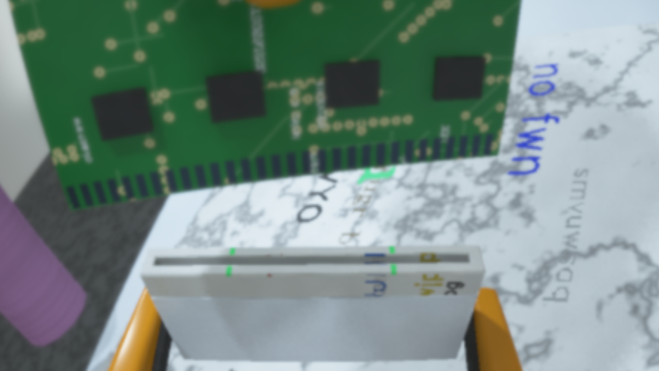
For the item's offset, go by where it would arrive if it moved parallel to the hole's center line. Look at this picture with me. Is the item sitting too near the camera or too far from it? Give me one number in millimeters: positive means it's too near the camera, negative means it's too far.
+9.3 mm
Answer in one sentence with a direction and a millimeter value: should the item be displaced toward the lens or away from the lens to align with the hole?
It should be displaced 9.3 mm away from the lens.
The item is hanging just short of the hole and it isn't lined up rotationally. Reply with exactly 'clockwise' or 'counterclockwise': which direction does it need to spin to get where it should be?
clockwise
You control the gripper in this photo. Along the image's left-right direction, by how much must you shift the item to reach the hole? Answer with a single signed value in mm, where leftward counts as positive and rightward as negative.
-1.8 mm
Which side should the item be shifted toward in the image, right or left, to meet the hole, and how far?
Right, 1.8 mm
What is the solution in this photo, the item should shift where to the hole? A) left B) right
B
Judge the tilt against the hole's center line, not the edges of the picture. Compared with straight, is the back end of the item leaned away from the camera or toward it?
Away from the camera
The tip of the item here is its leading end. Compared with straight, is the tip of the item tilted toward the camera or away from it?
The tip is tilted 8° toward the camera.
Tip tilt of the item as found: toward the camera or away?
As found, the tip is tilted 8° toward the camera.
